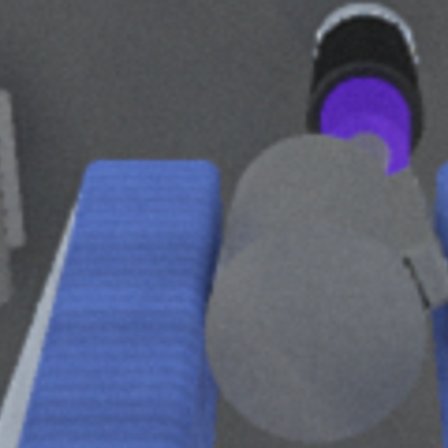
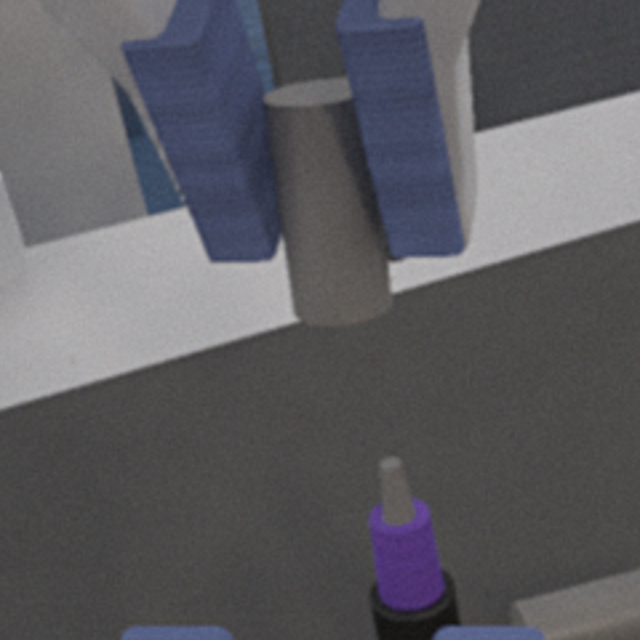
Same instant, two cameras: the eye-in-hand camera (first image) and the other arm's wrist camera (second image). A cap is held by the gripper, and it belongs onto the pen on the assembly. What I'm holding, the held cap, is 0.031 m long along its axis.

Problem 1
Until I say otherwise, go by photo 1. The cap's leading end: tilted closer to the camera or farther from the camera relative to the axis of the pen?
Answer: Farther
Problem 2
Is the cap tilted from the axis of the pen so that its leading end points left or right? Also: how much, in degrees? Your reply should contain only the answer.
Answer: 2° left
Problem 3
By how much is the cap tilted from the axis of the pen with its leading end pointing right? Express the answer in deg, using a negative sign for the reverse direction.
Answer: -2
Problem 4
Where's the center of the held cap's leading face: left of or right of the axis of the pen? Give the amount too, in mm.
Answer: 5 mm left
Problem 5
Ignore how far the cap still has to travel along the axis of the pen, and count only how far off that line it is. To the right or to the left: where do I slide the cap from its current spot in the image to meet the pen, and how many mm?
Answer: To the right, 5 mm
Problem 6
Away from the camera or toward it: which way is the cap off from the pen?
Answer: toward
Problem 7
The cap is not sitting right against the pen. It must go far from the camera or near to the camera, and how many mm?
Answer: Far from the camera, by 4 mm.
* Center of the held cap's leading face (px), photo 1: (315, 216)
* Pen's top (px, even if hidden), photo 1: (366, 183)
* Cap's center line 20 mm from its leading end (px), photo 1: (315, 284)
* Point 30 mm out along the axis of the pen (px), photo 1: (368, 292)
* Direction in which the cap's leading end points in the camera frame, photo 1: [-0.01, -0.05, 1.00]
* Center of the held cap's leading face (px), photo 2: (342, 307)
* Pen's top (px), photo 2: (390, 463)
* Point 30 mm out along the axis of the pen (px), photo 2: (360, 286)
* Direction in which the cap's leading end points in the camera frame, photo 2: [0.11, 0.87, 0.48]
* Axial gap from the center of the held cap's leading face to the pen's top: 24 mm
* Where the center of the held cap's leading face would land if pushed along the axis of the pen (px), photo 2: (367, 446)
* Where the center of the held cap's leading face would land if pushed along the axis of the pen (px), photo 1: (322, 139)
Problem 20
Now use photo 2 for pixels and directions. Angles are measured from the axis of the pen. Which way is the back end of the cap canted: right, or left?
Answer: It's canted right.
